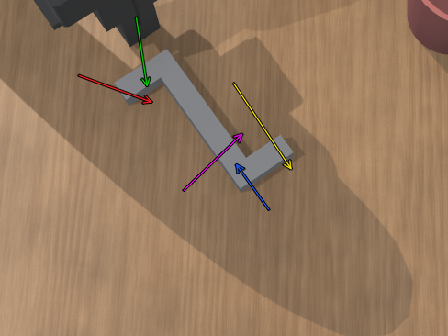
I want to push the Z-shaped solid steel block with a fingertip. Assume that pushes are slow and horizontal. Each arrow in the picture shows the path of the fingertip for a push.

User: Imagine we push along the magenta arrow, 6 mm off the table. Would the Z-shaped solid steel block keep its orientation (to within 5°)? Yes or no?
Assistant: No
